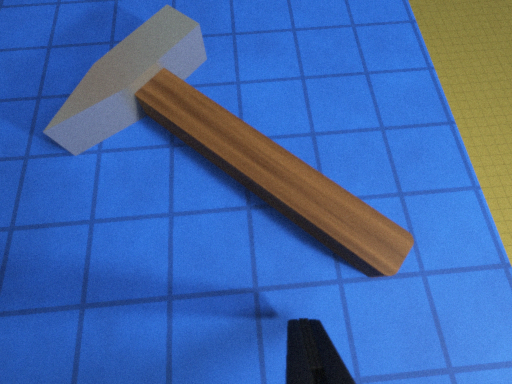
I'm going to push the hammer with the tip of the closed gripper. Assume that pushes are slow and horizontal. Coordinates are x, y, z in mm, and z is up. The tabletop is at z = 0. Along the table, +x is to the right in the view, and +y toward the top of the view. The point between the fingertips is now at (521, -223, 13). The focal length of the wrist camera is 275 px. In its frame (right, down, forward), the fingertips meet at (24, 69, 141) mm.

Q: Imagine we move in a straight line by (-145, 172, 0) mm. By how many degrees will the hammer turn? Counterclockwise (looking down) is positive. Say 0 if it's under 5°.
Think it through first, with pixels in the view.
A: The push goes from (303, 326) to (89, 63).
In the view, it goes mostly up.
The center of mass is at (152, 81).
The push's line passes left of the center of mass.
Pushing up, left of the center of mass, turns it clockwise.
Answer: -49

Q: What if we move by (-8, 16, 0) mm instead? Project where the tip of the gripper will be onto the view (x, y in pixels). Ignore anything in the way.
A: (286, 294)
